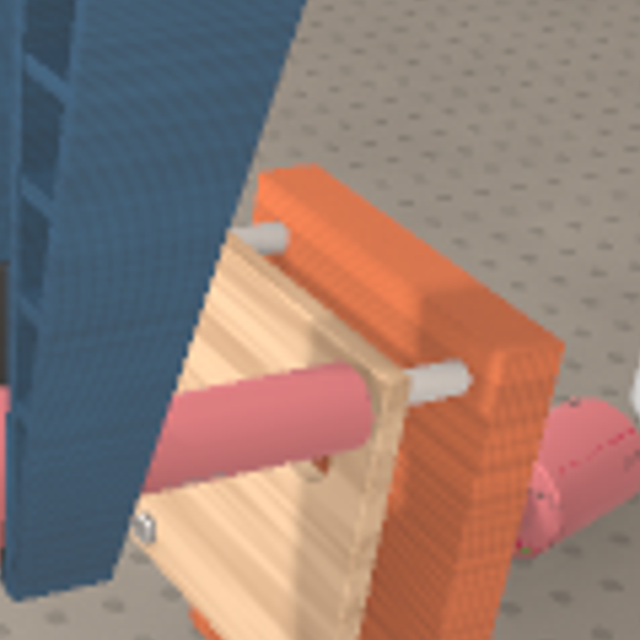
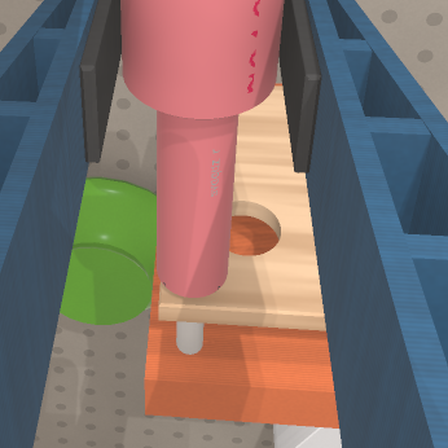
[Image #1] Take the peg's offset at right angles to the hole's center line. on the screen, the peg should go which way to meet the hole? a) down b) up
a

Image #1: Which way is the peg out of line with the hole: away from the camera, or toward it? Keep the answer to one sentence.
It is out of line toward the camera.

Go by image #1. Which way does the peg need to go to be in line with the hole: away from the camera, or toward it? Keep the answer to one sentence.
It needs to go away from the camera.

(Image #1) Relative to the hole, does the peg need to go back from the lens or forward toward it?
Back from the lens, 15 mm.
